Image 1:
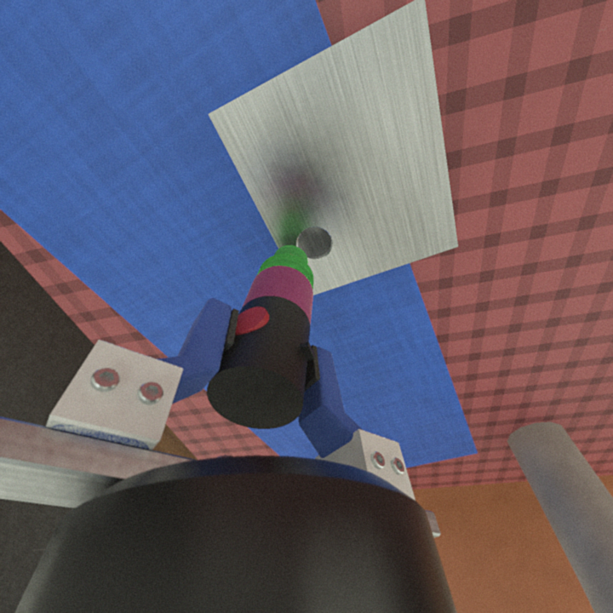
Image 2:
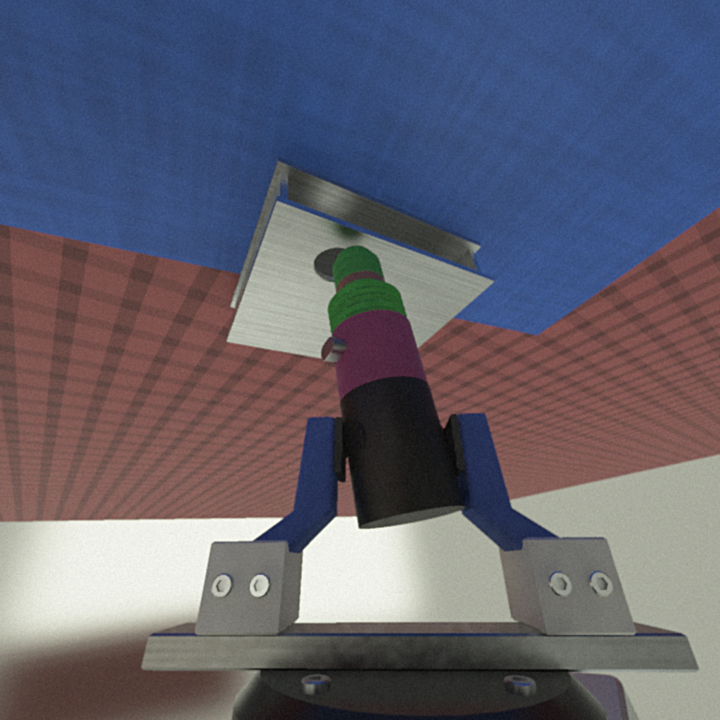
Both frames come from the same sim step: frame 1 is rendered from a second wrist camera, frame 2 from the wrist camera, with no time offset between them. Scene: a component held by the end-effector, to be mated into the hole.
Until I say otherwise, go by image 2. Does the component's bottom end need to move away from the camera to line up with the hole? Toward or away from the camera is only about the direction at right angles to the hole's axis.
yes
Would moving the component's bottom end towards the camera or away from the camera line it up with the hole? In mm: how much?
away, 11 mm
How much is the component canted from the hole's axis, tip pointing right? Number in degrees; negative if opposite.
-4
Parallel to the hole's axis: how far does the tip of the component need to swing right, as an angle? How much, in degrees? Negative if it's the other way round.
4
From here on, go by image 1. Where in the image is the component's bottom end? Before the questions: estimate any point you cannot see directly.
(291, 257)
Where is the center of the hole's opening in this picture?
(314, 244)
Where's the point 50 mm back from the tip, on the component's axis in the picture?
(277, 311)
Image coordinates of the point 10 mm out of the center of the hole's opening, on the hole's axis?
(314, 252)
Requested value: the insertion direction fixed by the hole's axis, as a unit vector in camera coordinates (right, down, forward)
[0.02, -0.60, 0.80]
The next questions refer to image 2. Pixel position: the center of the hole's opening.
(336, 265)
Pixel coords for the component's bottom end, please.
(354, 259)
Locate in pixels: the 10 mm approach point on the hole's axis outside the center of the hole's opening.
(338, 283)
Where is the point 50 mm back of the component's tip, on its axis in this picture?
(379, 371)
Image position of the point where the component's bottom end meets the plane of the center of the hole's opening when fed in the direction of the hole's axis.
(352, 244)
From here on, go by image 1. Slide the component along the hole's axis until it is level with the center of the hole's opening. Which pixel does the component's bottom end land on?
(292, 250)
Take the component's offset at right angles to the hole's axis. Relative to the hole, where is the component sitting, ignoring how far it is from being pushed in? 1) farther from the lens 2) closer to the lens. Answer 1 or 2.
1
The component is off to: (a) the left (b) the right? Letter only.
a
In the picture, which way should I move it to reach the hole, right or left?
right
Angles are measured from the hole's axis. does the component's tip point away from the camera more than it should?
yes
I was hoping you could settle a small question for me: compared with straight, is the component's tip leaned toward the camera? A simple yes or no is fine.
No
